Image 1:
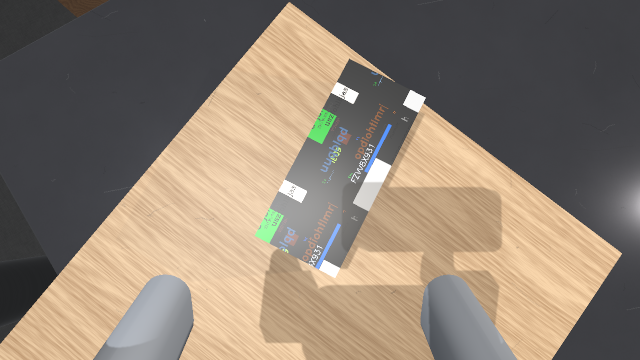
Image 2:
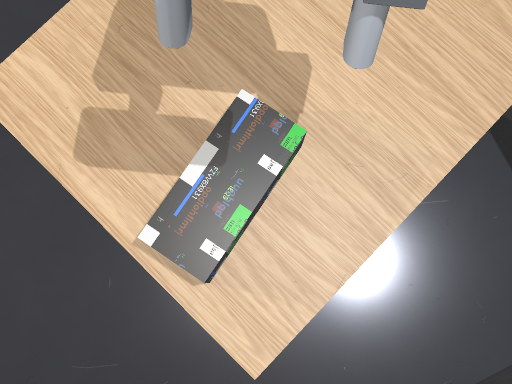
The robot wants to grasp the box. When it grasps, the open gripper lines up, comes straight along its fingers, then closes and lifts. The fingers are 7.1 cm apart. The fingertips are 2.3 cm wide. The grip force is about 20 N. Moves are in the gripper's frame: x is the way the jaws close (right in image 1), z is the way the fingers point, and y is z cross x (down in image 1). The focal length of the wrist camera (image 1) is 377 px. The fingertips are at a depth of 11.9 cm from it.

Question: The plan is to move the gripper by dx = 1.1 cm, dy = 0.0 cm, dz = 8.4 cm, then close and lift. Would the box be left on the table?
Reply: Yes

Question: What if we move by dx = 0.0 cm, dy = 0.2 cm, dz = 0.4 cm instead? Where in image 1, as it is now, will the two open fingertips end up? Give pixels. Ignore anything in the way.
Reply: [198, 300] and [416, 299]

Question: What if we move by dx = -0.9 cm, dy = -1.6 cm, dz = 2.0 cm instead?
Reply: [180, 226] and [383, 227]
